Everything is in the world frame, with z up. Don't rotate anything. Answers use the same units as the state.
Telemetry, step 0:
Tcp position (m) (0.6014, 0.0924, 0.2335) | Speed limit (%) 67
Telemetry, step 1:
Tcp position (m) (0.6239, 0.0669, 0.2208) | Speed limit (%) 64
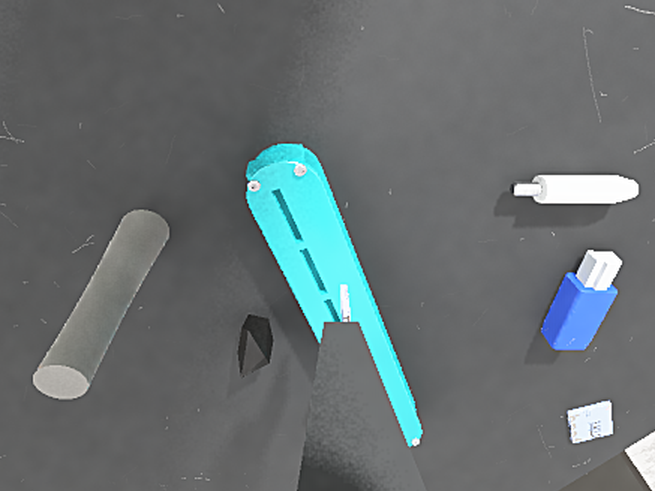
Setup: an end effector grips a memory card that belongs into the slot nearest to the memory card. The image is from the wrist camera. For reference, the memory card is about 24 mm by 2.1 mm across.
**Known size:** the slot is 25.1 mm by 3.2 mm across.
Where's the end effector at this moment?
(0.6239, 0.0669, 0.2208)
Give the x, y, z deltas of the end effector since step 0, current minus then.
(0.0225, -0.0255, -0.0127)
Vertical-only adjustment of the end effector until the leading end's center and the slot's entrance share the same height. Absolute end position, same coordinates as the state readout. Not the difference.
(0.6239, 0.0669, 0.1970)
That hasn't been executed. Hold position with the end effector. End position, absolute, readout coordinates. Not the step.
(0.6239, 0.0669, 0.2208)
